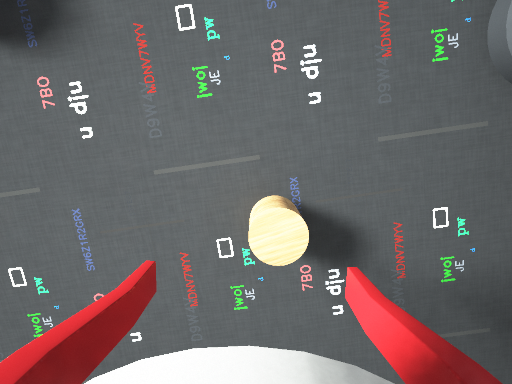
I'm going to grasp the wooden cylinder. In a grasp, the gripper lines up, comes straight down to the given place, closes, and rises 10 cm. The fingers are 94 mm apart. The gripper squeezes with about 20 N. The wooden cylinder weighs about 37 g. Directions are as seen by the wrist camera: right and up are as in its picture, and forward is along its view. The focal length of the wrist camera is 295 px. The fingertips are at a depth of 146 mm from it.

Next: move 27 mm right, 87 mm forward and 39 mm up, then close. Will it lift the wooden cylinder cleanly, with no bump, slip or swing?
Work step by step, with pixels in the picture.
Open fingertips: (227, 195) and (346, 199)
Their height above the table: 11 mm
Way in: clear.
The fingers overlap it by 33 mm from their tips.
They only catch its edge, so the first finger pushes it aside.
Answer: No

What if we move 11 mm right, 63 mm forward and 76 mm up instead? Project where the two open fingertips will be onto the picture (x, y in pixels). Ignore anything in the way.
(202, 144) and (335, 148)

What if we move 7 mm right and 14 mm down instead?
(170, 305) and (360, 310)

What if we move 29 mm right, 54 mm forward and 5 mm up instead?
(226, 246) and (364, 250)

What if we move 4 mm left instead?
(148, 276) and (338, 282)

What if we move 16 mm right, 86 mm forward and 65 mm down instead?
(213, 327) and (332, 330)

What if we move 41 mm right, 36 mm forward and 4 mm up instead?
(243, 252) and (395, 257)
